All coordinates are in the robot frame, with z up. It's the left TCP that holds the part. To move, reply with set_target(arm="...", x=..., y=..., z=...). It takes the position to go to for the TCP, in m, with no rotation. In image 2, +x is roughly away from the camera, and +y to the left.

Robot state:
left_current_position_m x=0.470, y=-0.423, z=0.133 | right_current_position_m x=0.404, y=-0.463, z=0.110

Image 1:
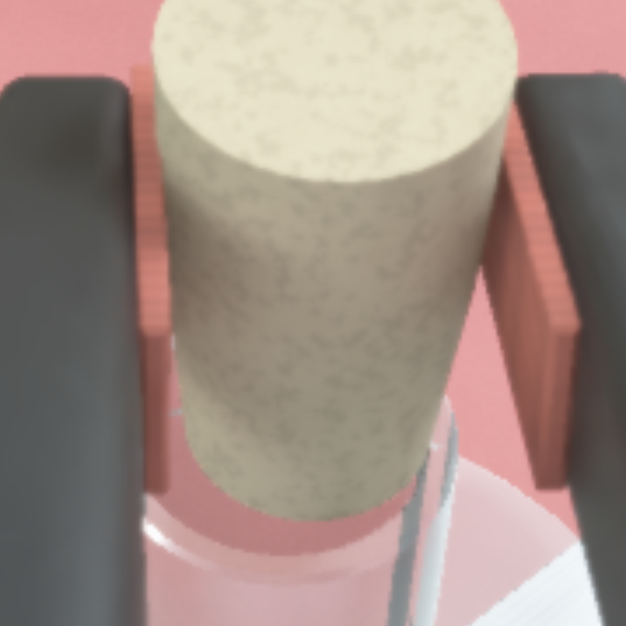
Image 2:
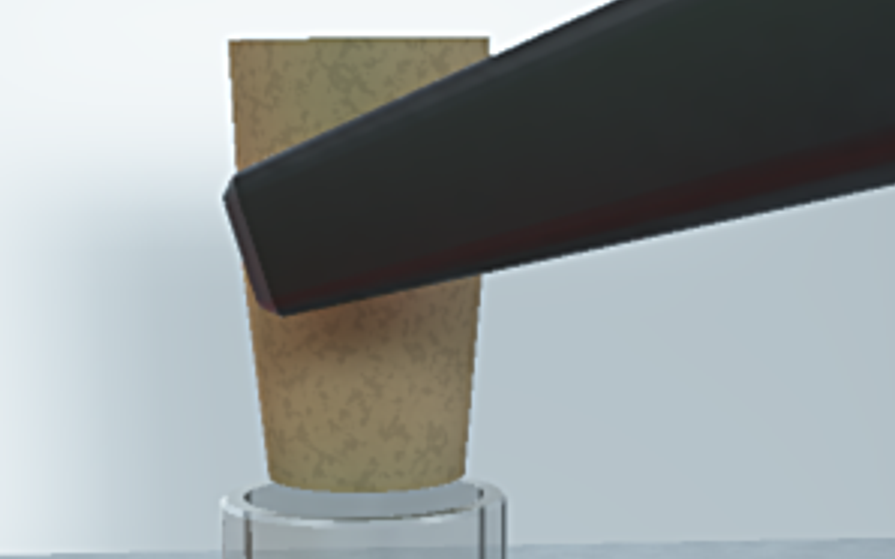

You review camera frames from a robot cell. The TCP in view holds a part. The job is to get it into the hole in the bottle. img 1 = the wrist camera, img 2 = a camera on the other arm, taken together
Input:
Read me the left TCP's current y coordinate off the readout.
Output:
-0.423

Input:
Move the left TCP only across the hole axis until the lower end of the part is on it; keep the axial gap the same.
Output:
set_target(arm="left", x=0.468, y=-0.423, z=0.133)
